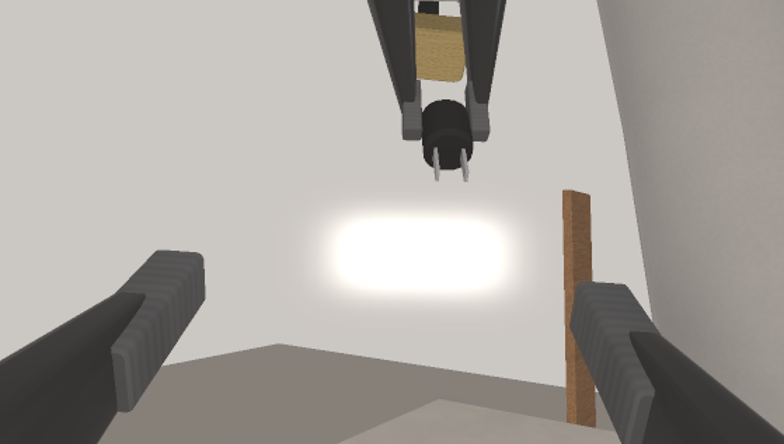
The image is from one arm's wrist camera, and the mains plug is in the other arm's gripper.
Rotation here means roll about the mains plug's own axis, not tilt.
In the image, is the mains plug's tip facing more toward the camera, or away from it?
Toward
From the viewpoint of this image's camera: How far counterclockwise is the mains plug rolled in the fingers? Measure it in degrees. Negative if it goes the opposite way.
0.0
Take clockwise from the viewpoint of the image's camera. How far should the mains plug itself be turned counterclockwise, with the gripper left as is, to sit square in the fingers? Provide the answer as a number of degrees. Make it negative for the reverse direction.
0.0
